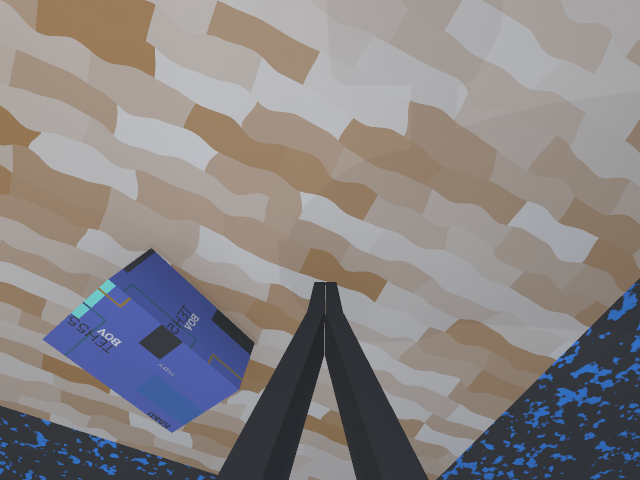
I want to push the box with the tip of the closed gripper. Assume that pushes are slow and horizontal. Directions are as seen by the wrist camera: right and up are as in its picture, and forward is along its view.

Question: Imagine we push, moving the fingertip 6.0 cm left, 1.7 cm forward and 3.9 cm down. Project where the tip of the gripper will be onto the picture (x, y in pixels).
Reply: (216, 366)

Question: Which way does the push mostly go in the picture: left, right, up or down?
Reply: left

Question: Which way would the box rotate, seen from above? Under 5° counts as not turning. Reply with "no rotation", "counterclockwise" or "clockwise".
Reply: clockwise

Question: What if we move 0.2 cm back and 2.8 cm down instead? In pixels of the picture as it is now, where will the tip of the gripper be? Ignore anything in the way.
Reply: (325, 360)

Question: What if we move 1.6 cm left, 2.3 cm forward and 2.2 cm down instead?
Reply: (297, 332)
